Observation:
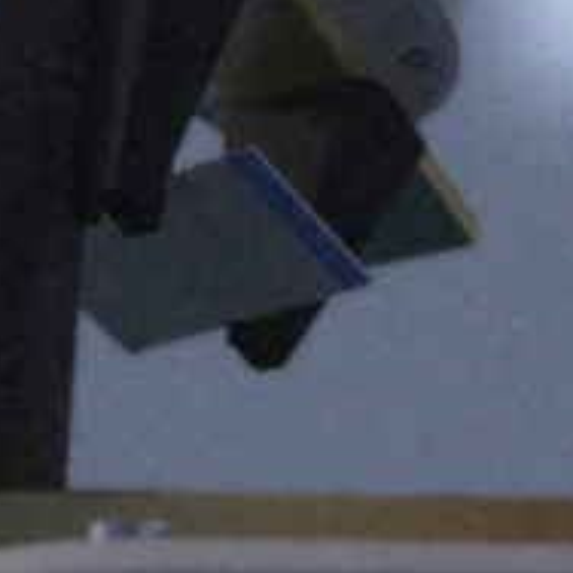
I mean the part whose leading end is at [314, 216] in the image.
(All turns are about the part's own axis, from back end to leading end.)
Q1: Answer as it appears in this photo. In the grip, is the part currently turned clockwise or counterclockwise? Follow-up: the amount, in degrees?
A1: 7 degrees clockwise
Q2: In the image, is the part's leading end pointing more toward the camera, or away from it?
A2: toward
